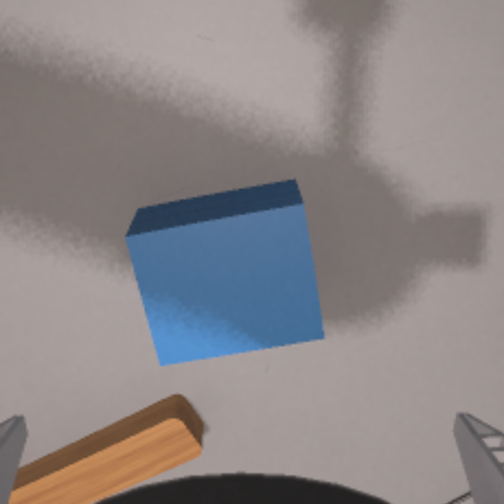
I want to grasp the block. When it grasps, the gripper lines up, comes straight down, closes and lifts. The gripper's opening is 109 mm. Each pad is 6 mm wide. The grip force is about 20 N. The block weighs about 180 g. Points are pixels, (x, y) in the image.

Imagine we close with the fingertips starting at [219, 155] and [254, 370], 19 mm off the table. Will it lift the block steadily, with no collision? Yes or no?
Yes
